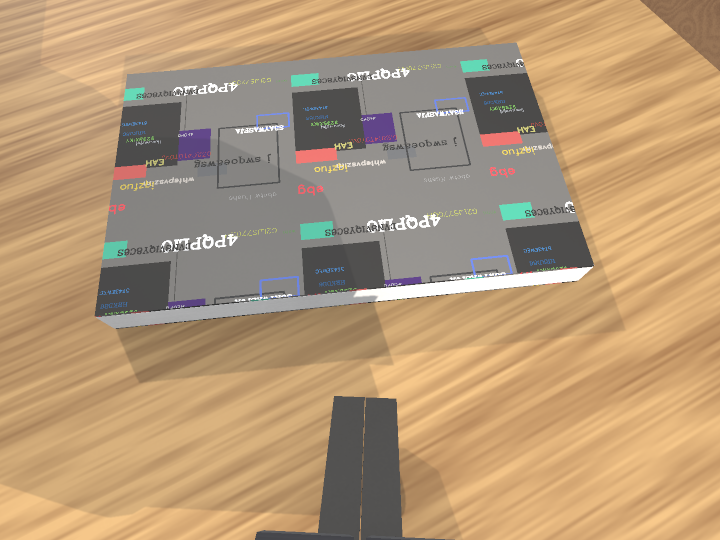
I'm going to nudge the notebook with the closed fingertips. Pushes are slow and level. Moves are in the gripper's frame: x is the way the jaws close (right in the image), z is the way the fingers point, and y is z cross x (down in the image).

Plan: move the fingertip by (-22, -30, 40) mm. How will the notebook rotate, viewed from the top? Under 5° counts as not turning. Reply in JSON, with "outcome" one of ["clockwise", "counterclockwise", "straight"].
{"outcome": "clockwise"}

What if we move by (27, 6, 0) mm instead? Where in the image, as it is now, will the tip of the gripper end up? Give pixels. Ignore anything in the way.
(463, 431)
